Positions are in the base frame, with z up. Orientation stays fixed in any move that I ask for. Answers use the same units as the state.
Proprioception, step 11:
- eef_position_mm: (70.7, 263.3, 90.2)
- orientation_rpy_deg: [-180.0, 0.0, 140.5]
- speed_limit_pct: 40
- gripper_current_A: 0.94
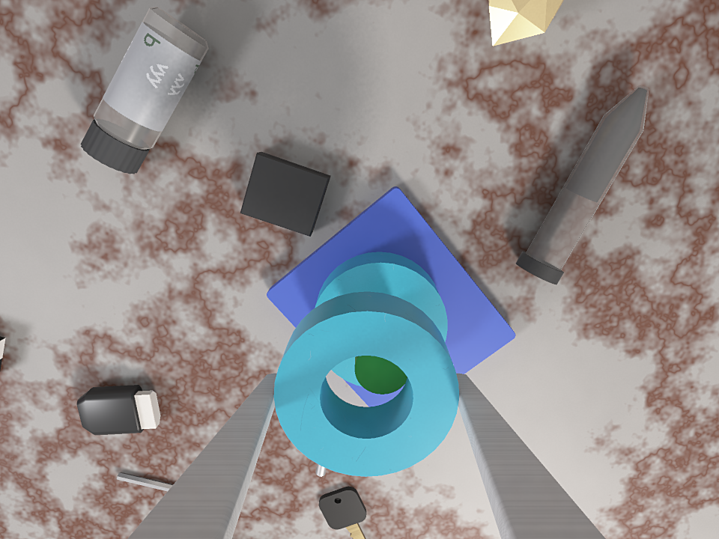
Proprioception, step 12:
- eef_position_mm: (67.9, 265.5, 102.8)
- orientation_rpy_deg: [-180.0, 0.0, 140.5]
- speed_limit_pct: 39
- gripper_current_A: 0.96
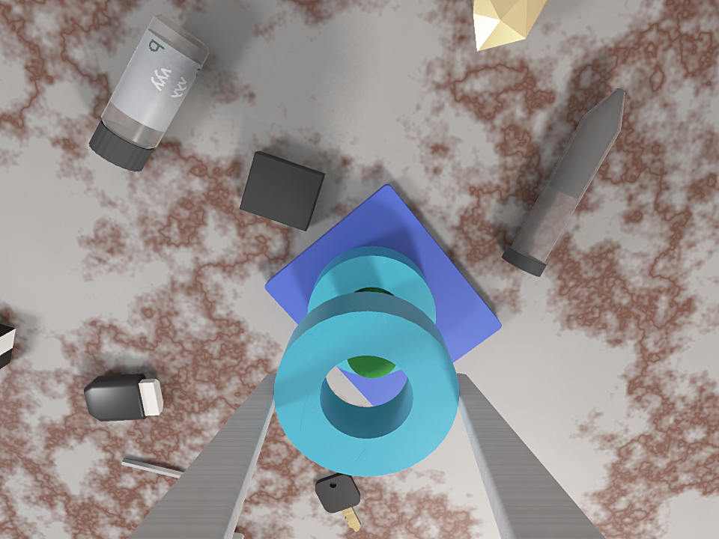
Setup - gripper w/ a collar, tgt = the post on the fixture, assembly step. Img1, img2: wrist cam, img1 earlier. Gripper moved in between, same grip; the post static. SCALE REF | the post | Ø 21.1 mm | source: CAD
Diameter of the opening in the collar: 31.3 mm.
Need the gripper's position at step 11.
(70.7, 263.3, 90.2)
